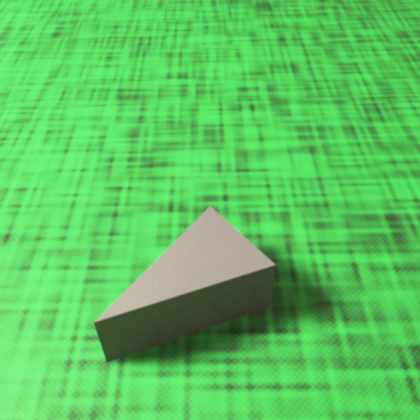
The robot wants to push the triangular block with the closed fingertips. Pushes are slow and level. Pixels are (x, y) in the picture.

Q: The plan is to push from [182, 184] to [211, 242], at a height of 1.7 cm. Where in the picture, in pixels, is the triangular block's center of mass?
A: [197, 282]

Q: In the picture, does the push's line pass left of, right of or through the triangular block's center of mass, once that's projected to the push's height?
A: Right of it

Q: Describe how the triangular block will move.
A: It slides, and turns clockwise by about 25° (seen from above).
